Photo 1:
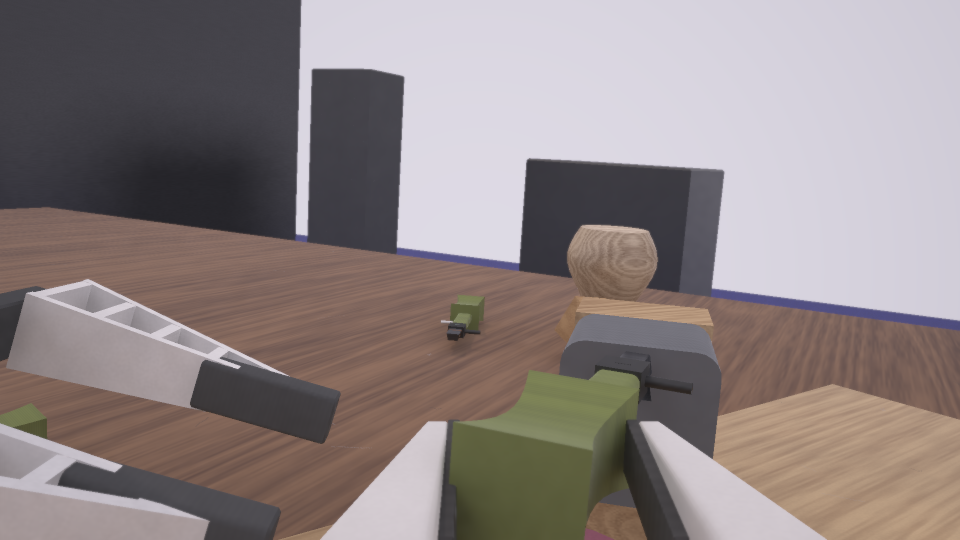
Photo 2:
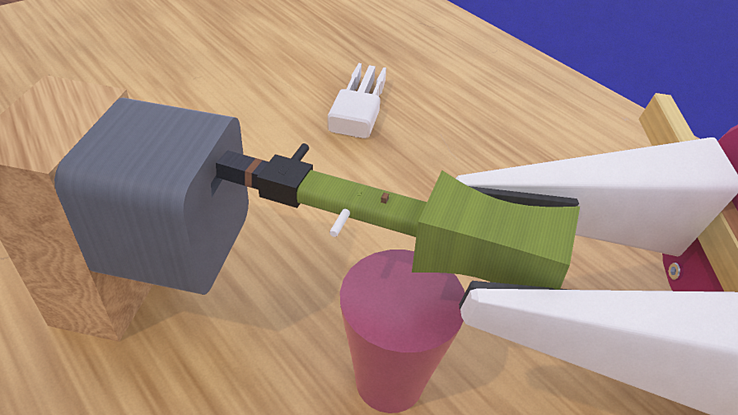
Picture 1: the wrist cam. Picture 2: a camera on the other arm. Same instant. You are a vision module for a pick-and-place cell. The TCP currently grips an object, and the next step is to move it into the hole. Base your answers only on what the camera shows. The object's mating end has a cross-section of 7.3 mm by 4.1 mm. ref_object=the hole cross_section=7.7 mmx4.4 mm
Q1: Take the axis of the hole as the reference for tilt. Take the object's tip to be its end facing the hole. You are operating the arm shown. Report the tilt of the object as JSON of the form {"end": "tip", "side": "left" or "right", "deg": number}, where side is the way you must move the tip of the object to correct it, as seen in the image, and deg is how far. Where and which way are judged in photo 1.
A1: {"end": "tip", "side": "left", "deg": 9}
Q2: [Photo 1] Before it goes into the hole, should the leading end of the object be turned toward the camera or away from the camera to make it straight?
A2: toward
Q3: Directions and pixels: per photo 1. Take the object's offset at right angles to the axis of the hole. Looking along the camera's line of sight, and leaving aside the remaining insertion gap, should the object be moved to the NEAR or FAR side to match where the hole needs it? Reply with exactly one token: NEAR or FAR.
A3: FAR
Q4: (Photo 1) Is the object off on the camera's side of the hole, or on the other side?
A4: the camera's side
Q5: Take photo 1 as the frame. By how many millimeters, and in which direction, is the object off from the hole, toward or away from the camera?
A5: 7.7 mm toward the camera
